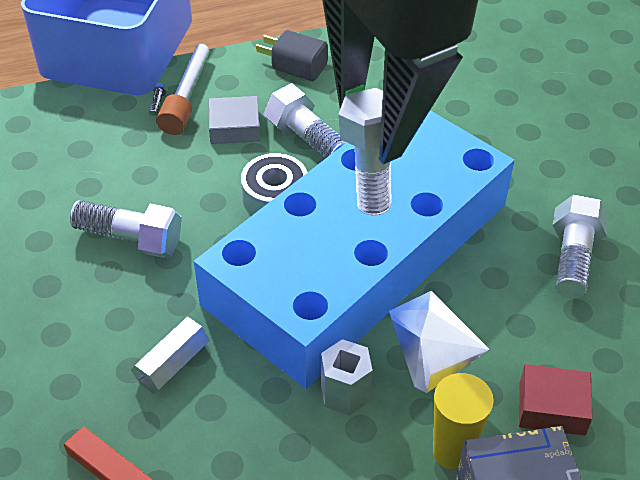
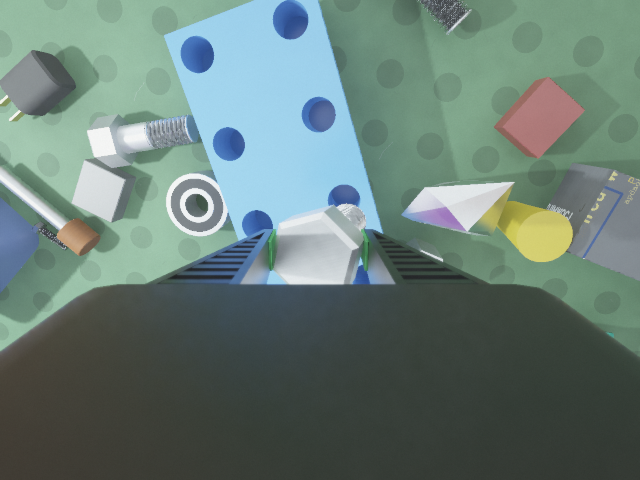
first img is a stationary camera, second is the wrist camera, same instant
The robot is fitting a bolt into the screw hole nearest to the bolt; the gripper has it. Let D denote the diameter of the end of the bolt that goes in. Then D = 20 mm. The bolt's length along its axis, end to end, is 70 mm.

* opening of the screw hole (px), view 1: (371, 252)
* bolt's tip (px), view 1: (374, 205)
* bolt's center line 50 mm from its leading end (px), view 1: (371, 134)
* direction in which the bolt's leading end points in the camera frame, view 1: [0.07, 0.76, 0.65]
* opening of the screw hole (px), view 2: (344, 200)
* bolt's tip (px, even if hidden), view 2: (348, 221)
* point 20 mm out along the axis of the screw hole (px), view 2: (342, 206)
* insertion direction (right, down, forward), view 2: [0.09, -0.26, 0.96]
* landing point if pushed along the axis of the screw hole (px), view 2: (350, 204)
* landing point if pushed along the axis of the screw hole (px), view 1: (370, 259)
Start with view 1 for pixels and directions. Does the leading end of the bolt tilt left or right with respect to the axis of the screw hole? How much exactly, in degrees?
right, 5°
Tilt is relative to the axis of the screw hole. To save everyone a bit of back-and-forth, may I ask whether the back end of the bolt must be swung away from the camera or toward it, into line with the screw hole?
Toward
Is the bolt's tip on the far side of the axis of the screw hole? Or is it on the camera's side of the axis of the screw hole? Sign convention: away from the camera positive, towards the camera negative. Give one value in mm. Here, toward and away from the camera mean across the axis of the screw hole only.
-5.0
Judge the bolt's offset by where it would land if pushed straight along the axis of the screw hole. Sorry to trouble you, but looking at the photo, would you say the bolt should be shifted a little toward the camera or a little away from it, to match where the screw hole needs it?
away
